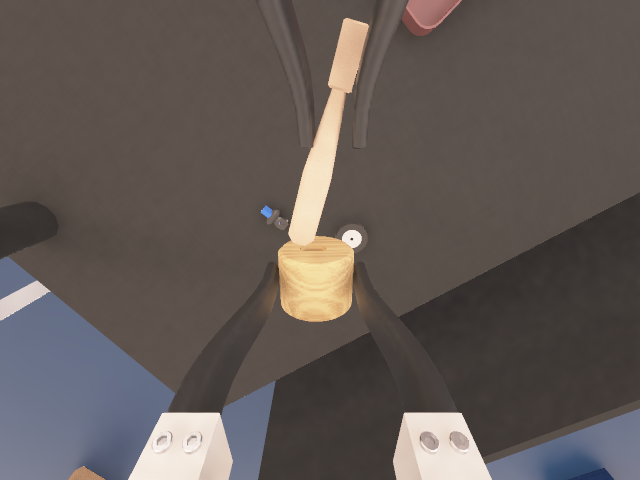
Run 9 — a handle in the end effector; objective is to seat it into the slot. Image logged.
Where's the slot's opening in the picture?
[313, 248]
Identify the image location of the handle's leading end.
[299, 242]
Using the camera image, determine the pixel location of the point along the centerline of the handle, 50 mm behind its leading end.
[322, 156]
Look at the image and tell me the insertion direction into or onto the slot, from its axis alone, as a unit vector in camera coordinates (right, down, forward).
[0.00, 0.93, 0.36]
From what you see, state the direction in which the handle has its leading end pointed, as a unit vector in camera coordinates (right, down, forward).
[-0.26, 0.87, 0.42]
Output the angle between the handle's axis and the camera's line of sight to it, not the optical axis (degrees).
64 degrees
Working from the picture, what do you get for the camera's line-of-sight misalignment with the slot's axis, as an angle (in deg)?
67 degrees
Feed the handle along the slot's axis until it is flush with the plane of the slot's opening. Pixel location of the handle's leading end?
[299, 254]
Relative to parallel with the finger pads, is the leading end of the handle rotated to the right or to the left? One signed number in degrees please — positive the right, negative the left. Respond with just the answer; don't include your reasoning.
-15
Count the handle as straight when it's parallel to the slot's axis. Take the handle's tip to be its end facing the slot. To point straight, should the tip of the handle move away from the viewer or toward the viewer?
toward
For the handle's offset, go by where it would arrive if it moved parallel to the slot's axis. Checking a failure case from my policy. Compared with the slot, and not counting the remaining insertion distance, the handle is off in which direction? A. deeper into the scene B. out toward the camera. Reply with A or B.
B
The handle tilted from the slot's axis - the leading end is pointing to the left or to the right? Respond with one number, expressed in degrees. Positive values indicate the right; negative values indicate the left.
-15
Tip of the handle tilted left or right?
Left
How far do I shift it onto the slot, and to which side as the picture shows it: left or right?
8 mm to the right
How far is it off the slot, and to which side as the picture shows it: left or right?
8 mm to the left
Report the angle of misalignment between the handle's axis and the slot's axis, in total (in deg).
15 degrees
